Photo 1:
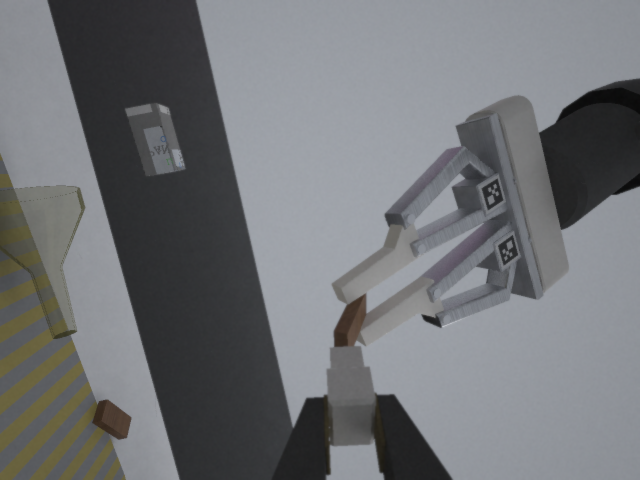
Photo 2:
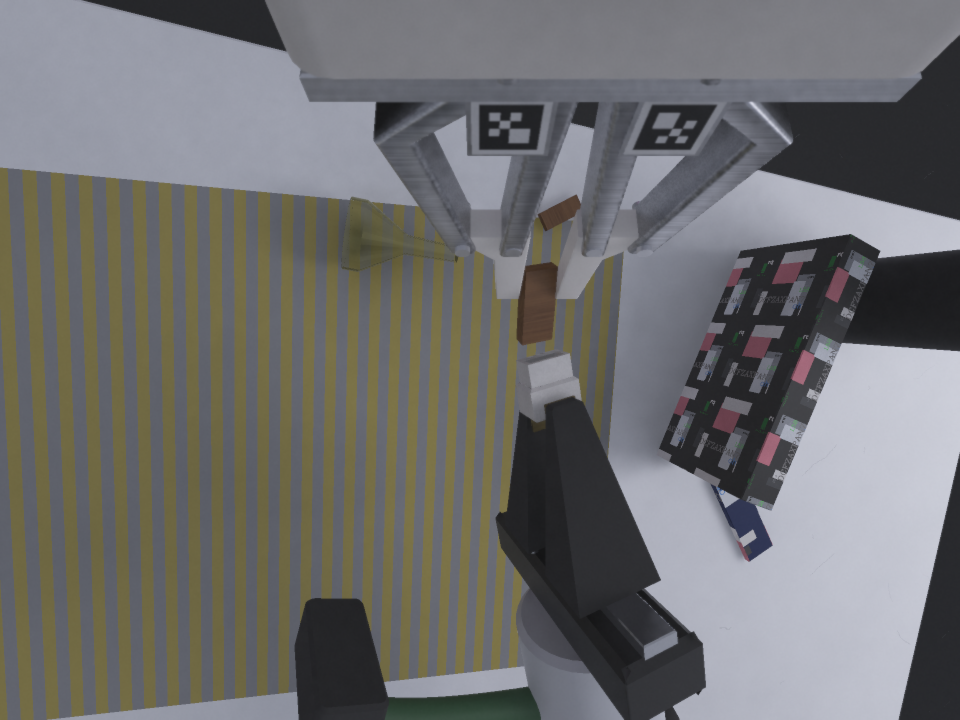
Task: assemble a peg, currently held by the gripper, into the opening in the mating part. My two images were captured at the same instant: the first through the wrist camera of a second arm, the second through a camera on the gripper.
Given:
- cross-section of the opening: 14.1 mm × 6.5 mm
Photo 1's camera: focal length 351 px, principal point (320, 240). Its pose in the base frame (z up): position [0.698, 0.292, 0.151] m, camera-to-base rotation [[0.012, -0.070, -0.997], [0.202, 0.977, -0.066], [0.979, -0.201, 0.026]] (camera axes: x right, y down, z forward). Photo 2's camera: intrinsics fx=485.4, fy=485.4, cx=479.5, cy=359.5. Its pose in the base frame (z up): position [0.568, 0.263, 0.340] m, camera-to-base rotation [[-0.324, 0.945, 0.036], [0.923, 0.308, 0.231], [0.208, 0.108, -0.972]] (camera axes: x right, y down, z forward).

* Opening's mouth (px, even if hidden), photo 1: (345, 365)
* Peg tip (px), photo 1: (341, 346)
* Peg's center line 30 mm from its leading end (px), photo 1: (360, 302)
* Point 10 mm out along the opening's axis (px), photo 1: (343, 345)
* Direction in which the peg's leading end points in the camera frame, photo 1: [-0.34, 0.41, -0.85]
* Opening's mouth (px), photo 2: (542, 356)
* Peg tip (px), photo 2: (534, 339)
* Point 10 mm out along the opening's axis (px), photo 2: (538, 332)
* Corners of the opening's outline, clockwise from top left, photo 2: (523, 359), (554, 351), (561, 353), (530, 362)
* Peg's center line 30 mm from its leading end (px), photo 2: (539, 268)
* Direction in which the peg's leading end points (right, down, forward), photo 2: [0.00, 0.84, 0.54]
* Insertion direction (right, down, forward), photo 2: [0.18, 0.95, 0.24]
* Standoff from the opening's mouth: 7.7 mm
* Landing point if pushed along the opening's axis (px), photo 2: (537, 357)
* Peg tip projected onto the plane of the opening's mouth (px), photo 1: (342, 361)
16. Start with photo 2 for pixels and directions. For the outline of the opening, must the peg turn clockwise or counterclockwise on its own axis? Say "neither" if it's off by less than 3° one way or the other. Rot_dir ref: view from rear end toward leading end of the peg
neither
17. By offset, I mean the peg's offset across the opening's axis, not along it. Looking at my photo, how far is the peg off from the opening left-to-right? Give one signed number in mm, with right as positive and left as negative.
-2.3 mm
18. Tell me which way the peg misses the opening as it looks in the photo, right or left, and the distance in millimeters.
Left, 2.3 millimeters
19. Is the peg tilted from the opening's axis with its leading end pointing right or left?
Left
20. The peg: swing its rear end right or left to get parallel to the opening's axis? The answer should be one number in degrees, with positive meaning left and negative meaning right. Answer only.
+11
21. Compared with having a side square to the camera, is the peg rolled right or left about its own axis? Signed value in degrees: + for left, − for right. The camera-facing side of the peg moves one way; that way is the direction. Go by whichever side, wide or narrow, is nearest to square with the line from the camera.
-28
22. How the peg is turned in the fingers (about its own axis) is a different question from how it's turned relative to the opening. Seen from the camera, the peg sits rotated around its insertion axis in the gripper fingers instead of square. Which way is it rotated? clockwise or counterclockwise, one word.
counterclockwise
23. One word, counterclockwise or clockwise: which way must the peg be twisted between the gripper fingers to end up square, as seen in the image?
clockwise
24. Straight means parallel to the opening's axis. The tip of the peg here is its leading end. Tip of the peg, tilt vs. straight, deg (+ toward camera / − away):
-18°
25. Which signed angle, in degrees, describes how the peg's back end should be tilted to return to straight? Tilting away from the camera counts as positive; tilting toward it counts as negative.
+18°
